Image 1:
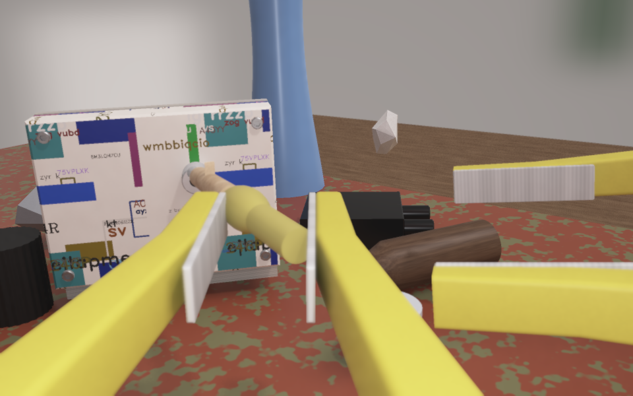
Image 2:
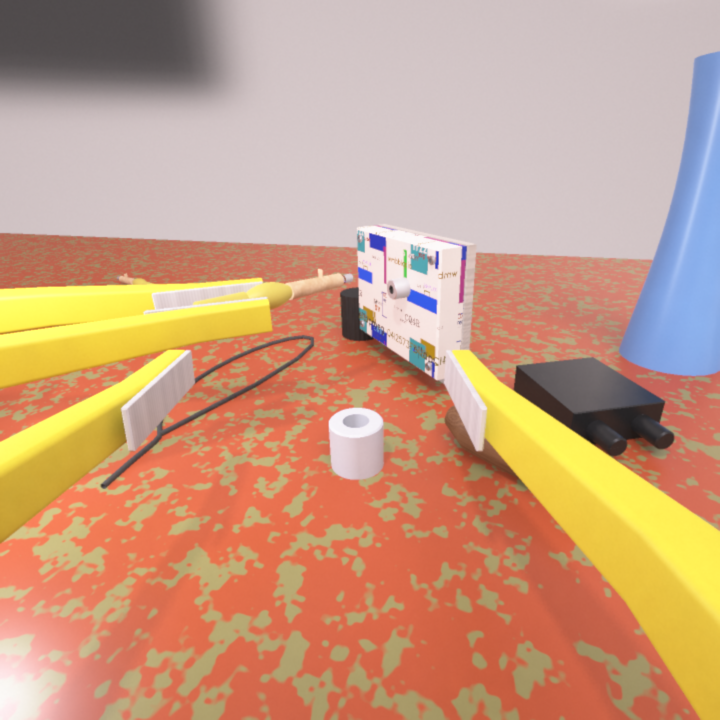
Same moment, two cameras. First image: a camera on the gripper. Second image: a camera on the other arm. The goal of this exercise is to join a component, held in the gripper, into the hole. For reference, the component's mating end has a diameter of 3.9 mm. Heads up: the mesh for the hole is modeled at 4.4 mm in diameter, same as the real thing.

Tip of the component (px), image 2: (350, 277)
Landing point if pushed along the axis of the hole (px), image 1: (193, 156)
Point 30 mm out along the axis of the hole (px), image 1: (195, 207)
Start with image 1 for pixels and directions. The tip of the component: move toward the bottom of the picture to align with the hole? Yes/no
Yes
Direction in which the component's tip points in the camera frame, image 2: [0.74, -0.27, 0.62]
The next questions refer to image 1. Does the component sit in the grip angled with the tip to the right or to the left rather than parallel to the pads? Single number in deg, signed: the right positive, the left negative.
-28
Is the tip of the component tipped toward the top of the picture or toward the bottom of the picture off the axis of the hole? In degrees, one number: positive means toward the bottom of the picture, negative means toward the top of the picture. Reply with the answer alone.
2
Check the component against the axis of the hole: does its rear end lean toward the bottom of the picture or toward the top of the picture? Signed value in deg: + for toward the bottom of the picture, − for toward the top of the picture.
-2
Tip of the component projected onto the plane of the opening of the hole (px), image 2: (391, 271)
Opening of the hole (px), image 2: (391, 289)
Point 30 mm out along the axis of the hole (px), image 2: (334, 299)
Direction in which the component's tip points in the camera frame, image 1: [-0.46, -0.24, 0.85]
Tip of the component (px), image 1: (192, 172)
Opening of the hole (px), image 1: (196, 180)
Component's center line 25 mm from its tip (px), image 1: (219, 190)
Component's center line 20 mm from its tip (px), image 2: (316, 285)
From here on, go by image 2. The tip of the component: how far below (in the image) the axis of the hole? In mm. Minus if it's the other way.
-8.5
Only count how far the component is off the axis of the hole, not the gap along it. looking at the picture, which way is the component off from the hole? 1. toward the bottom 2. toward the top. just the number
2
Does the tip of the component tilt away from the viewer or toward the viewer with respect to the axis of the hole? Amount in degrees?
Away, 17°
